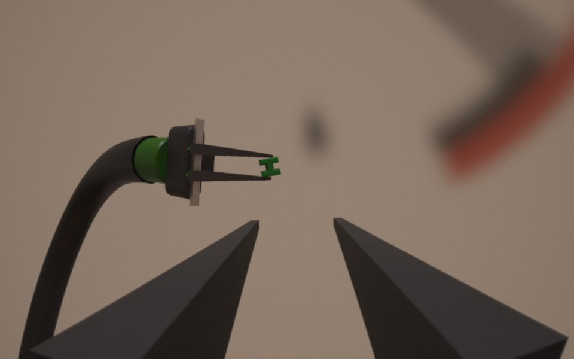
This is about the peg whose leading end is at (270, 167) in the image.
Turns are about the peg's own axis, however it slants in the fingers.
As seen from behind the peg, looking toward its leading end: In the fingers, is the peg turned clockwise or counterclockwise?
clockwise

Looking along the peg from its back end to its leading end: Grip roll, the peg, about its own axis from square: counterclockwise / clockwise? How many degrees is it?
15° clockwise
